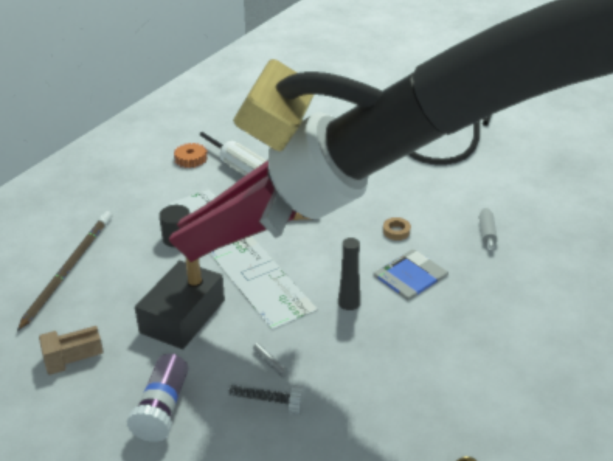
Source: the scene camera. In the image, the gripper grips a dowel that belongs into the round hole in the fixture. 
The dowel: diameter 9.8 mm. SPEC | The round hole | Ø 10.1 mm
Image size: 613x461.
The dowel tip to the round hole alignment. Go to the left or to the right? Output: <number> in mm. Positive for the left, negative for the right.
-0.1

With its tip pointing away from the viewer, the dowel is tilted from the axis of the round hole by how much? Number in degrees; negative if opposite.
0

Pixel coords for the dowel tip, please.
(194, 281)

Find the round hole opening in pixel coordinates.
(195, 281)

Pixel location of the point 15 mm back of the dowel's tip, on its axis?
(193, 266)

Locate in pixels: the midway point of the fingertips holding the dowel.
(185, 240)

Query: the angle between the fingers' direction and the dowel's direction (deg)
51°

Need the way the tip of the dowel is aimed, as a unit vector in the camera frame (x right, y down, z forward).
[0.00, 0.81, 0.58]

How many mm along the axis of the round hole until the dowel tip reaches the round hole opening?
0.2 mm

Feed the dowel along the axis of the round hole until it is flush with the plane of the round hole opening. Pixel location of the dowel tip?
(195, 281)

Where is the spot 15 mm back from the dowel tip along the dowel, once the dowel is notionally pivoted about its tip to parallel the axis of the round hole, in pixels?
(193, 266)
